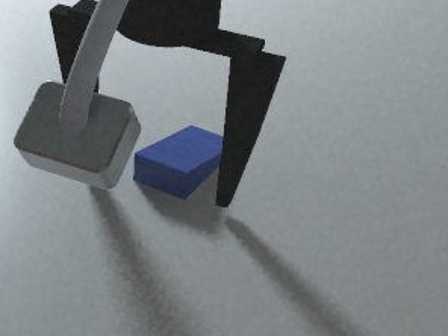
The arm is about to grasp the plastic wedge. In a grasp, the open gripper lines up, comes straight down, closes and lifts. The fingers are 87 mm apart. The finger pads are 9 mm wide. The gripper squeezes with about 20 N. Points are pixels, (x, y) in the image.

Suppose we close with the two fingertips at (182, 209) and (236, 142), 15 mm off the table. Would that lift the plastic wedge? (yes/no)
no
